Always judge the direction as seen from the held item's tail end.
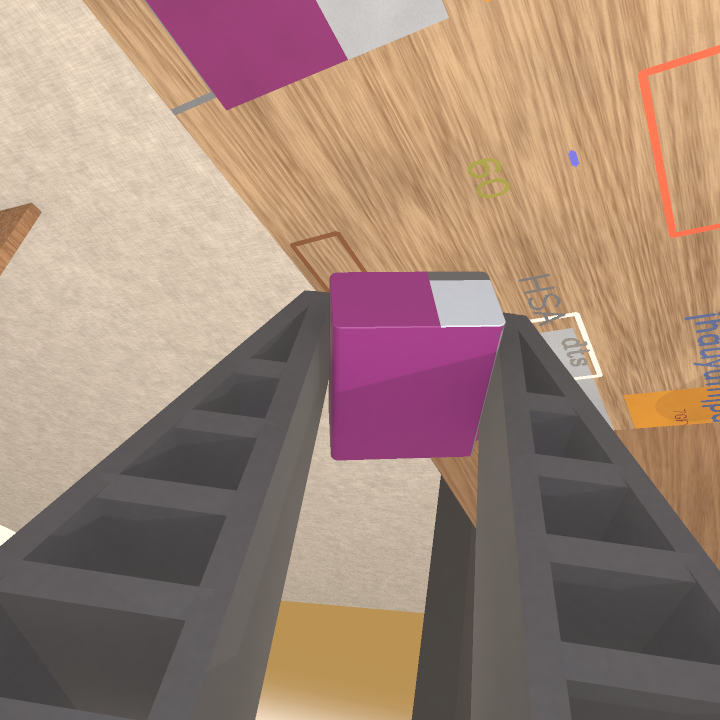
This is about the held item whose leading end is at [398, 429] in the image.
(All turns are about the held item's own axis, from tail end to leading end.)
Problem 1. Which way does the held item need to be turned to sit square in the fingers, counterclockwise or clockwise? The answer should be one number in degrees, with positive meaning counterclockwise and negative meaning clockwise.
-12

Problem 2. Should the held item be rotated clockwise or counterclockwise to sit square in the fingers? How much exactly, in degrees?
12° clockwise
